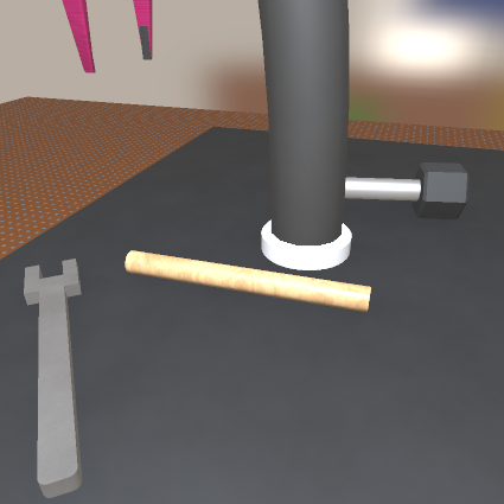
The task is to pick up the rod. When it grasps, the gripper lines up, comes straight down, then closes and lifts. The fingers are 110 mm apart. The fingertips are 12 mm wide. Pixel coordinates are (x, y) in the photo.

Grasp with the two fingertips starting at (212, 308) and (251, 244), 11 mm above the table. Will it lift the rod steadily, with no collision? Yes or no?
Yes
